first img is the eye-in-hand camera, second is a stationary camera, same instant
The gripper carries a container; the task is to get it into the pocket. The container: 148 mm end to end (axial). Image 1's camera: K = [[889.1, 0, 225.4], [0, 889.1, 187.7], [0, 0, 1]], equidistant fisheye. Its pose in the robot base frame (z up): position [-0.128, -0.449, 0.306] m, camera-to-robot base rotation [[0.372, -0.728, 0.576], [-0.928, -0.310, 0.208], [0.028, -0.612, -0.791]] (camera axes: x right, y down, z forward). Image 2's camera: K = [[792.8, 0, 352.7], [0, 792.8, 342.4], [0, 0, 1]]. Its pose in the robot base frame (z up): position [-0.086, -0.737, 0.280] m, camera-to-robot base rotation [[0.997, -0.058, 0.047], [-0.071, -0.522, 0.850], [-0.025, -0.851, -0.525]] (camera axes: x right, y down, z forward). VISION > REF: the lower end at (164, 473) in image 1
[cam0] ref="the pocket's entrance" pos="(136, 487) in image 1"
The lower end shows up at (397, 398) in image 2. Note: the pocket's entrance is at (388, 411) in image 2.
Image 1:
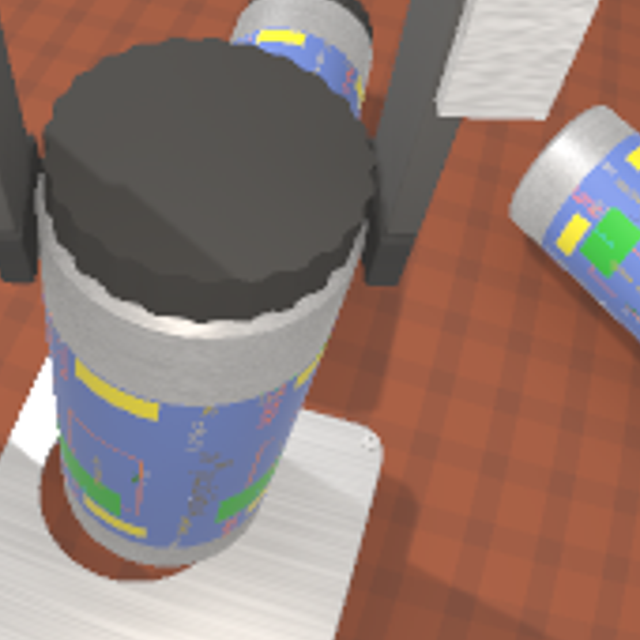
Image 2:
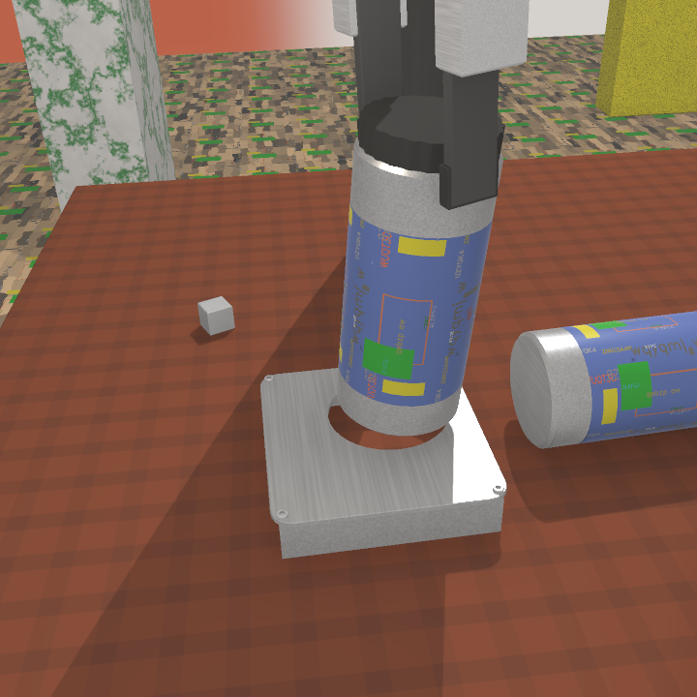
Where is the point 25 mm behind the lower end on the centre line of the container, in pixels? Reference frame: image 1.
(169, 440)
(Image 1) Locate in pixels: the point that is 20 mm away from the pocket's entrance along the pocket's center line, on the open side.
(132, 466)
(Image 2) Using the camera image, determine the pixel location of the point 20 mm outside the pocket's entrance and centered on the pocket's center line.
(388, 380)
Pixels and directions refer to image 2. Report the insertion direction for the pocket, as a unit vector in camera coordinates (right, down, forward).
[0.02, 0.85, 0.52]
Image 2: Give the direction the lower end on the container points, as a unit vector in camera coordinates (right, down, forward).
[-0.07, 0.82, 0.56]
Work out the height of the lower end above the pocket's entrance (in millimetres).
14.7
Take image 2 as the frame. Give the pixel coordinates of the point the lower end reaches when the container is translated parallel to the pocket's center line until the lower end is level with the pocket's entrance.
(397, 420)
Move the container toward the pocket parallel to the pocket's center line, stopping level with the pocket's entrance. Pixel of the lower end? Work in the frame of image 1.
(166, 487)
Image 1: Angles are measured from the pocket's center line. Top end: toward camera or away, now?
away
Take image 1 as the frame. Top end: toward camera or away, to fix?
toward
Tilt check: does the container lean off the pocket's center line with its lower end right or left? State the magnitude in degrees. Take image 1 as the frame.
5 degrees left
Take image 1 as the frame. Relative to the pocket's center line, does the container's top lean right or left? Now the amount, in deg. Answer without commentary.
5 degrees right
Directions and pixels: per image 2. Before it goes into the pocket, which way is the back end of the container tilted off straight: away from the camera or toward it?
The back end is tilted 3° toward the camera.
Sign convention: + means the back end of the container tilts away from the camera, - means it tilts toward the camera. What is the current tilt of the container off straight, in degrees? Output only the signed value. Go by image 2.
-3
